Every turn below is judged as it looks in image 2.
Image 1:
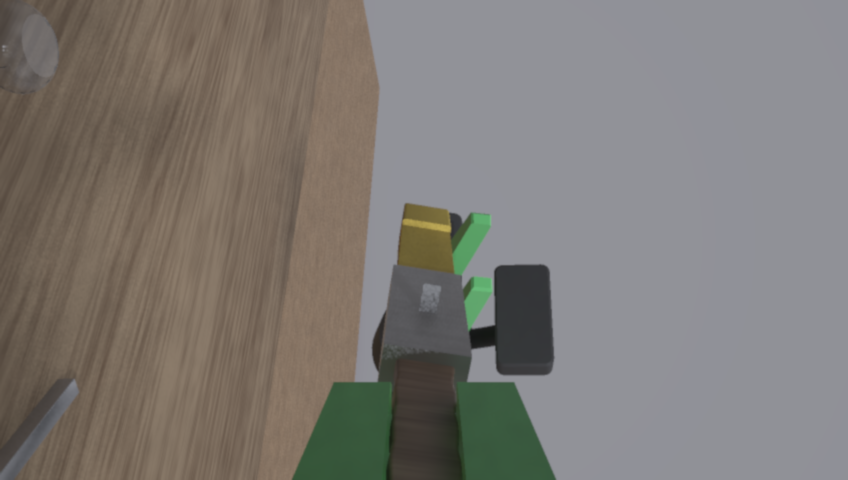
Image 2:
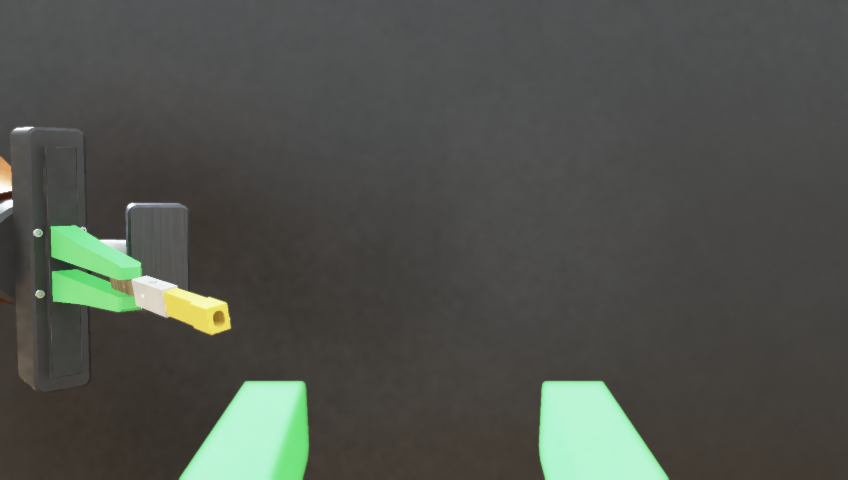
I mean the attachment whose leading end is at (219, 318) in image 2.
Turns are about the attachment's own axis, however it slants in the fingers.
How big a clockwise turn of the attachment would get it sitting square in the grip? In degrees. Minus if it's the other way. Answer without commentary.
9.5
